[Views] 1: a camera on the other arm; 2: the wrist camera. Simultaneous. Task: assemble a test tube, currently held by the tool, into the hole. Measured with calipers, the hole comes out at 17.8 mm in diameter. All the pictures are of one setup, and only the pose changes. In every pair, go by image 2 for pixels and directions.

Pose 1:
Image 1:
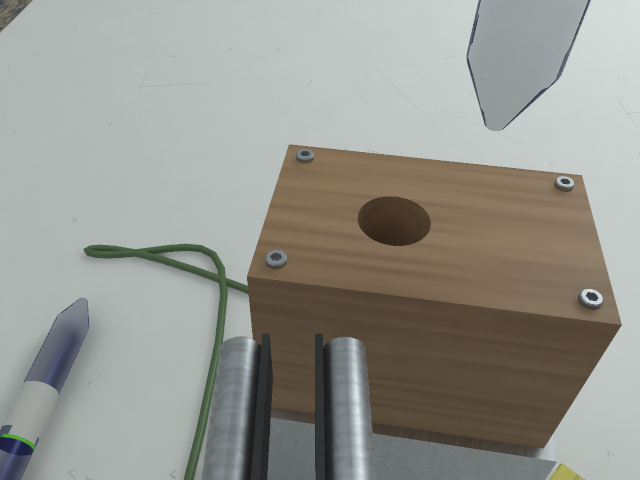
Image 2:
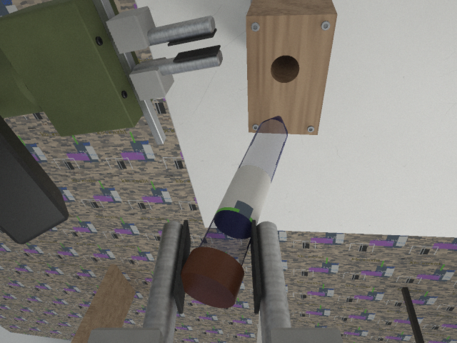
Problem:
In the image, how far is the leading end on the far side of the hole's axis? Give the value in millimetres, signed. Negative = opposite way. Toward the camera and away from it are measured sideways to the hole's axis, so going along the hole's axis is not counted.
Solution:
16.9

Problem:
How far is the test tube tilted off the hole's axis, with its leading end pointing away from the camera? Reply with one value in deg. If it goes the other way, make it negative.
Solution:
1
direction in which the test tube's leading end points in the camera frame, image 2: [0.33, -0.64, 0.70]

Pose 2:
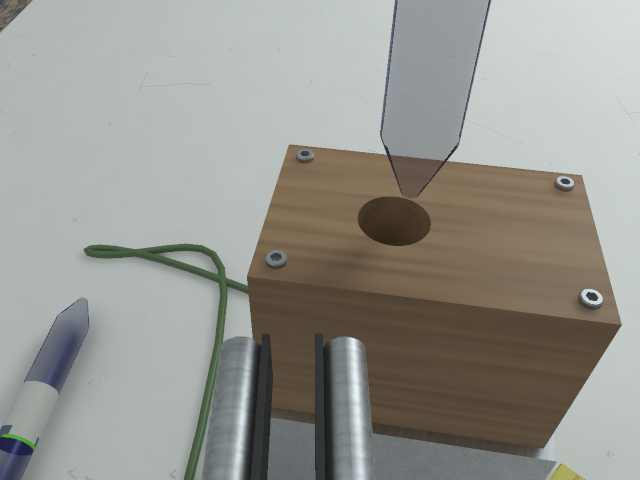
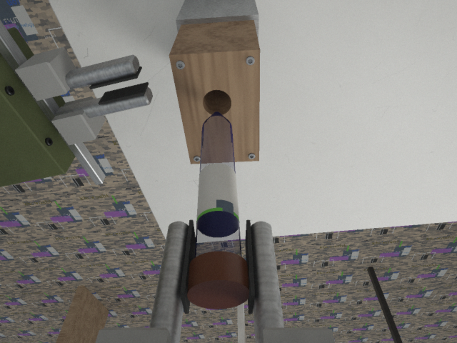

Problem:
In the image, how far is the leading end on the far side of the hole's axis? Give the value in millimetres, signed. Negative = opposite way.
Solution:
2.7

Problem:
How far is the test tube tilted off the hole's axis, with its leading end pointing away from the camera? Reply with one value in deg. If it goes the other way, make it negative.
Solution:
0
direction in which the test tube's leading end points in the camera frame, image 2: [-0.04, -0.67, 0.74]

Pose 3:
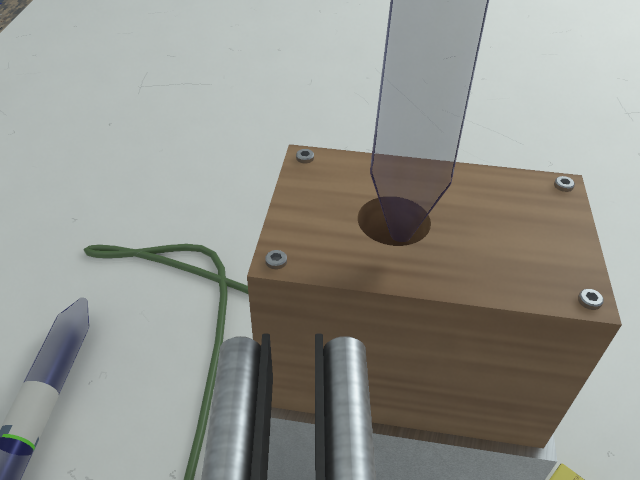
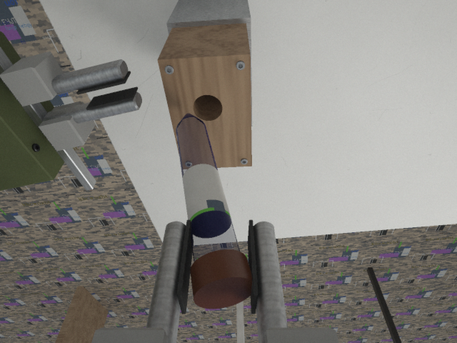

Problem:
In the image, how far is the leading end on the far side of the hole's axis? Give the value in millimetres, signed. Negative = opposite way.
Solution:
4.4

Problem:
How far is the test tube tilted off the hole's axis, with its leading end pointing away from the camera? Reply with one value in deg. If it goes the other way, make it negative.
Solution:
3
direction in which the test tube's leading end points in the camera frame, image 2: [-0.21, -0.66, 0.72]

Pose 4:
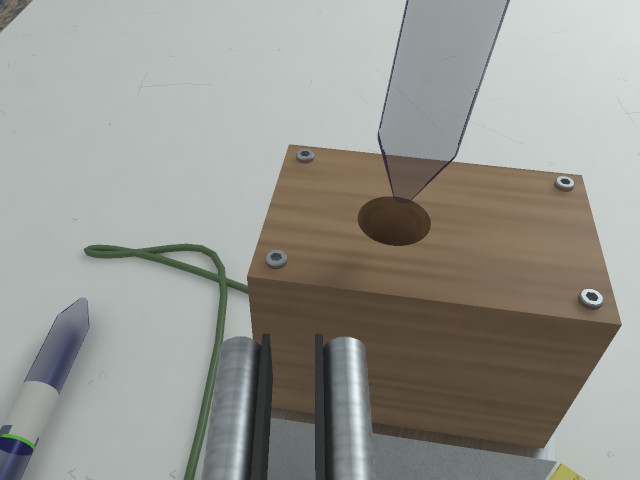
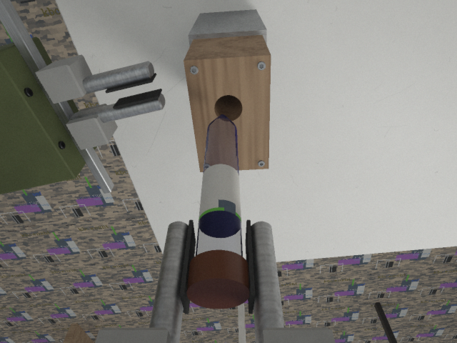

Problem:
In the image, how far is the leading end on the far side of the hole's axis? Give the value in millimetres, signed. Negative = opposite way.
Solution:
1.3

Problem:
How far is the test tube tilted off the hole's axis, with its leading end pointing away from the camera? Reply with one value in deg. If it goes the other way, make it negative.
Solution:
-5
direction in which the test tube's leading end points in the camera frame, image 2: [-0.01, -0.66, 0.75]
